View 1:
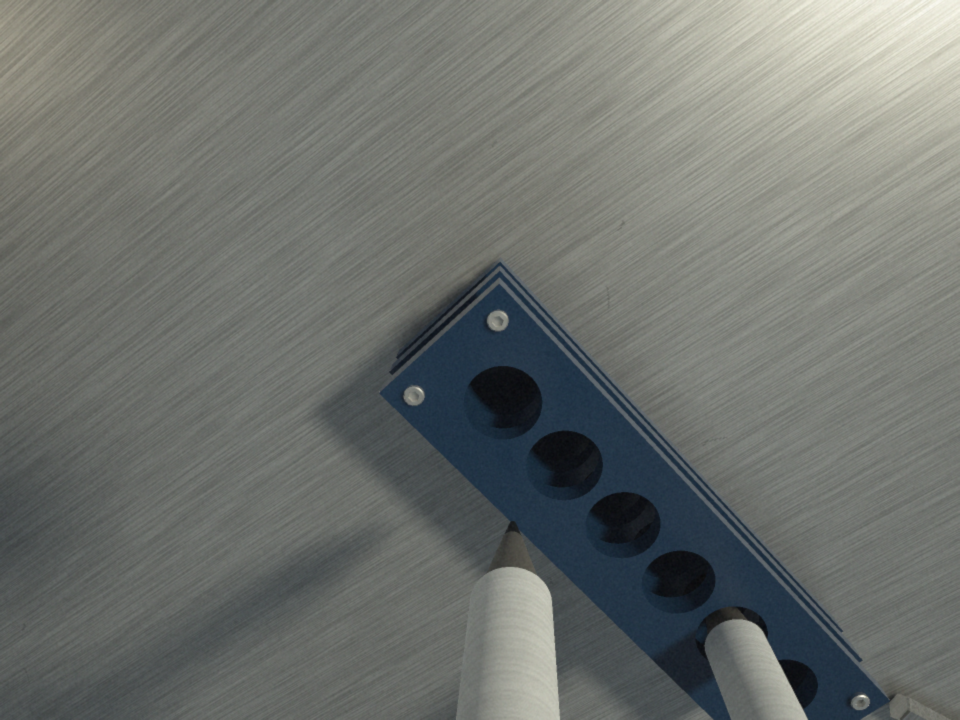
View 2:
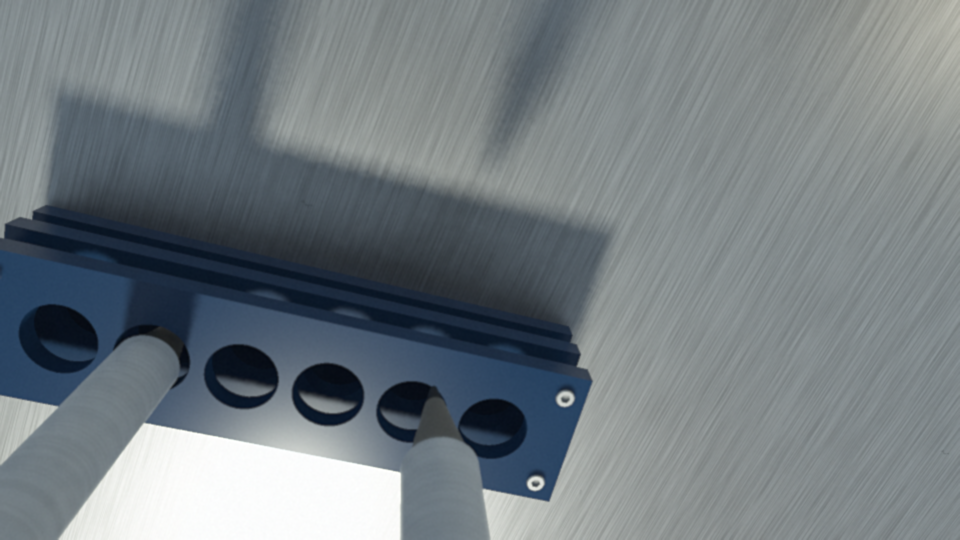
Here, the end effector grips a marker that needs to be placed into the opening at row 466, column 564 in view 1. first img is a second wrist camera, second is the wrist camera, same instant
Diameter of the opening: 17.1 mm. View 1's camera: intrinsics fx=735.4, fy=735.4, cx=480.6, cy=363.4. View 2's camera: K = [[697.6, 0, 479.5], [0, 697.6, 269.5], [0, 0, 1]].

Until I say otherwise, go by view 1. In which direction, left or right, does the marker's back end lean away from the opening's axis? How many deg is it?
left, 1.0°
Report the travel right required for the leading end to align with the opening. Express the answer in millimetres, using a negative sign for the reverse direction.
12.3
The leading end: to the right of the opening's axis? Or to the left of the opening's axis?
left
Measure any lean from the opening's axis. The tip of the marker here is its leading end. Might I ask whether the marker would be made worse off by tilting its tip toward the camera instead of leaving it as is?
No
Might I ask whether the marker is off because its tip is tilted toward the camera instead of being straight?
No
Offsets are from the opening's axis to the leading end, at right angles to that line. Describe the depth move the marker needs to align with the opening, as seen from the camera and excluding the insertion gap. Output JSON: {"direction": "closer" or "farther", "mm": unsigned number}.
{"direction": "closer", "mm": 6.7}
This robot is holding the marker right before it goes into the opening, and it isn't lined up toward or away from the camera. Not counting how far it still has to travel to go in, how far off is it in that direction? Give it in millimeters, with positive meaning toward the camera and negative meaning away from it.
-6.7 mm
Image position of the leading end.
(512, 523)
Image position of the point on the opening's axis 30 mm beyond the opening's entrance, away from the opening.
(577, 537)
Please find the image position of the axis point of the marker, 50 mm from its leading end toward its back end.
(508, 686)
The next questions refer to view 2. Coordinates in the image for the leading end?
(433, 388)
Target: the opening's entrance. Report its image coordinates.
(411, 412)
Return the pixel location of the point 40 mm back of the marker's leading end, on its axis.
(442, 512)
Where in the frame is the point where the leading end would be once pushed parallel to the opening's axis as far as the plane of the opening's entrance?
(434, 363)
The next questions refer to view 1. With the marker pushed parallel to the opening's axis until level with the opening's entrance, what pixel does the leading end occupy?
(512, 497)
